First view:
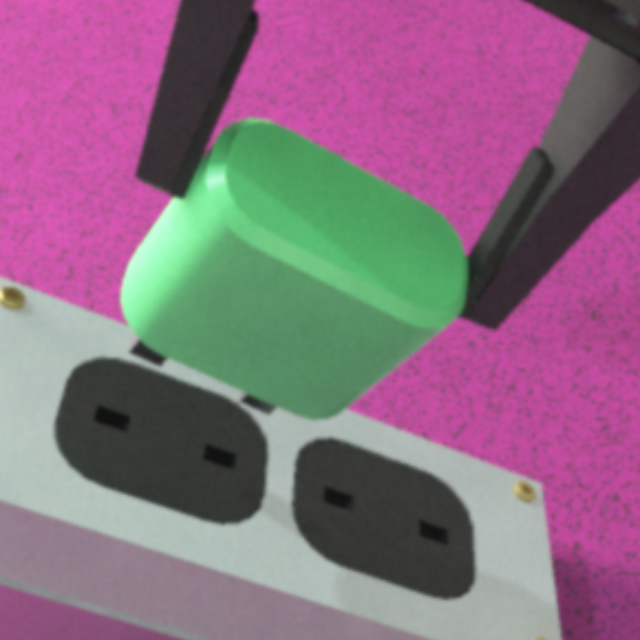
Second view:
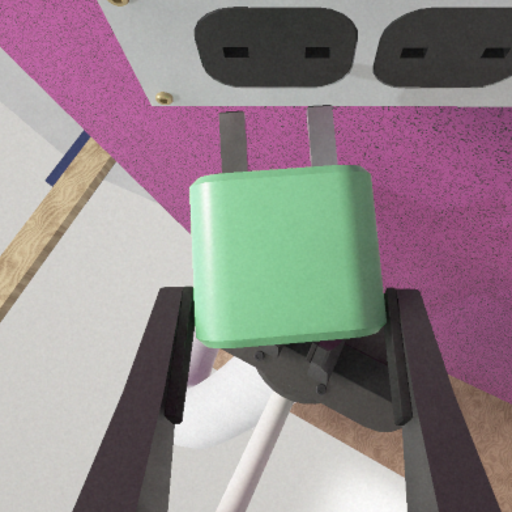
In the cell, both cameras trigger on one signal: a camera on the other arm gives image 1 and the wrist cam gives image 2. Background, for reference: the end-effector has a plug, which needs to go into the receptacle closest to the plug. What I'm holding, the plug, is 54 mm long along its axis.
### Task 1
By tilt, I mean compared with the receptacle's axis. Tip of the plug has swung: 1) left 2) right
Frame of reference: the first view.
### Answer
1

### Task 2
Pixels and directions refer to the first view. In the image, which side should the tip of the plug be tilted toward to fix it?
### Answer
Right

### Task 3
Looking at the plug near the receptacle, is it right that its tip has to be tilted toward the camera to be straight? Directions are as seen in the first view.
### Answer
Yes
